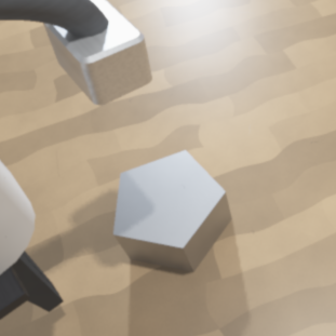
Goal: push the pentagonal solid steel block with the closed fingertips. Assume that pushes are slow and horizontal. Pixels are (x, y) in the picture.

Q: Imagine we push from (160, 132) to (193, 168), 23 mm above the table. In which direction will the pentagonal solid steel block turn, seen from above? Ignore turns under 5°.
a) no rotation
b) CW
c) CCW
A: b
